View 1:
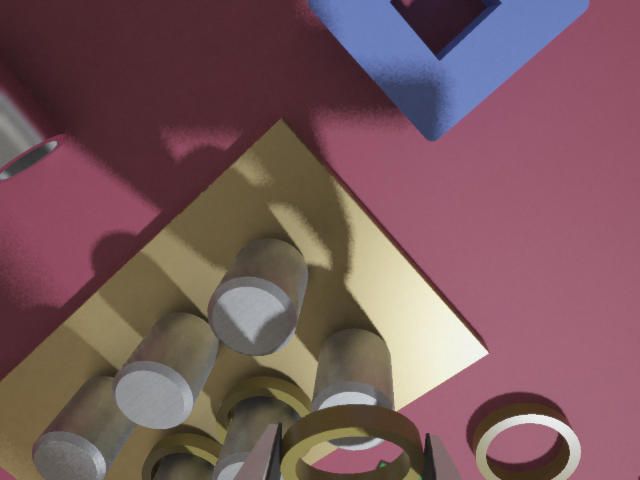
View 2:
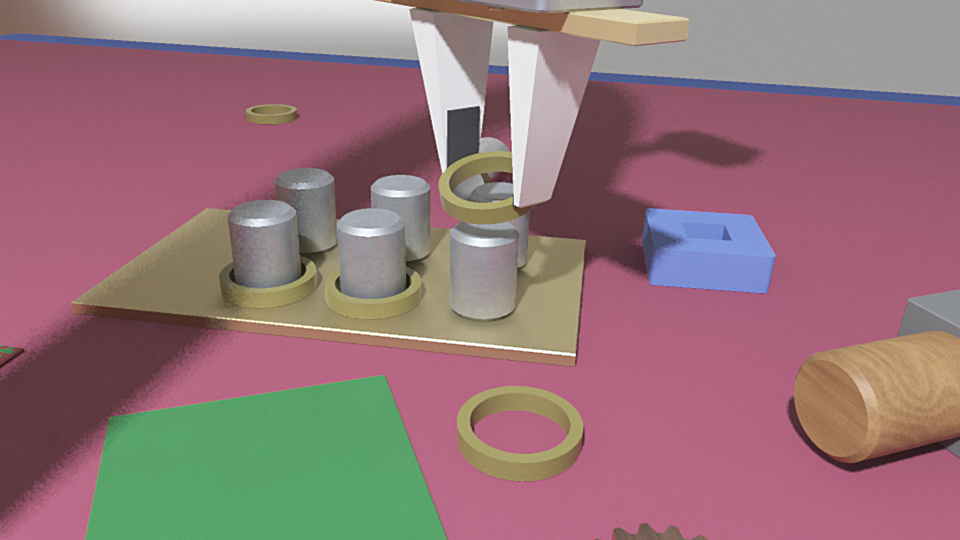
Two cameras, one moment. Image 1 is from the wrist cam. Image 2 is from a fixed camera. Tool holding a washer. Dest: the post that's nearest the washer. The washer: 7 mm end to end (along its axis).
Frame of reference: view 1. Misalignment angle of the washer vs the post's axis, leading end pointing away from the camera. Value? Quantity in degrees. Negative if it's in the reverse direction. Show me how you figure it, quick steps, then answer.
If it were straight, the washer would be seen about 43° from end-on
It's seen about 59° from end-on
Its rear end leans 59 - 43 = 16° further from the camera, so its leading end points nearer to the camera
=> -16

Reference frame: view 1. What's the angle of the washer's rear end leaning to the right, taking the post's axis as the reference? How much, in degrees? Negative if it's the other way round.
7

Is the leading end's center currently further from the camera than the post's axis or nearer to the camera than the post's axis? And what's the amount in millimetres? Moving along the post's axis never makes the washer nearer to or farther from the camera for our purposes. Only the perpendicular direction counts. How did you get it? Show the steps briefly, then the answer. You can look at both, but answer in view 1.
View 1: leading end at [350, 444], post at [352, 421]
View 2: leading end at [492, 194], post at [484, 227]
Let g be the gap along the axis, d the offset away from view 1's camera, and s the offset to the right in view 1
s ≈ -0.1 mm
In view 1 it looks 5.8 mm out along the axis: 0.66 g + 0.75 d = 5.8
In view 2 it looks 12.1 mm out along the axis: 0.93 g - 0.23 d - 0.29 s = 12.1
Solving: g = 12.2 mm, d = -3.0 mm
=> nearer, 3.0 mm
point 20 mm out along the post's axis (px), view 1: [350, 476]
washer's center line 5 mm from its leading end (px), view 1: [352, 462]
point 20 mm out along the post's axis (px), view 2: [486, 174]
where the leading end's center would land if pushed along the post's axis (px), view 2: [490, 226]
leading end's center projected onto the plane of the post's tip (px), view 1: [352, 413]
